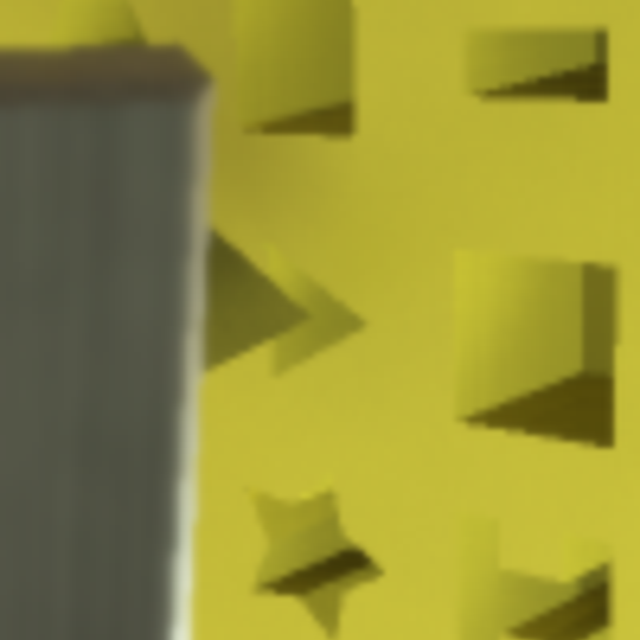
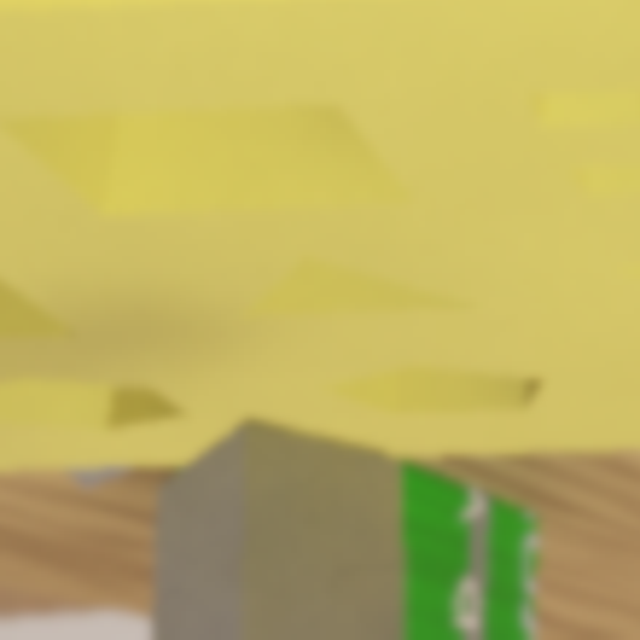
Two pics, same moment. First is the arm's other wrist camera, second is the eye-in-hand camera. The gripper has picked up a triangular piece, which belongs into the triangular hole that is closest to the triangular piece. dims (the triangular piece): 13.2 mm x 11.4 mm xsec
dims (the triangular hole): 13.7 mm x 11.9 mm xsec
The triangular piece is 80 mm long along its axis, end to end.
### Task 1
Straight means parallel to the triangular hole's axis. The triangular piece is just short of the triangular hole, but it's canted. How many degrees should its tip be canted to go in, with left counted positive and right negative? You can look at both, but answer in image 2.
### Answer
-5°
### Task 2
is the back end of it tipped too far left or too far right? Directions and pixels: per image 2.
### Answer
right
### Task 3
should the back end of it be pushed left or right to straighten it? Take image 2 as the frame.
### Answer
left
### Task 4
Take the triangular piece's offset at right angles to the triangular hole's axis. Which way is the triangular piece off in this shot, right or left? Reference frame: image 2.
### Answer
It's off to the left.
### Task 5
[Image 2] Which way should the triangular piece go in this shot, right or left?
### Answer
It should go right.
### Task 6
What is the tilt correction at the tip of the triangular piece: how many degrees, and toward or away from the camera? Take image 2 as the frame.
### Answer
3° toward the camera
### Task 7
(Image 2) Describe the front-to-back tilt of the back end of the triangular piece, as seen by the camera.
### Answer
Leaning toward the camera
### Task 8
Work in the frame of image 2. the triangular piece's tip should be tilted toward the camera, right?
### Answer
yes
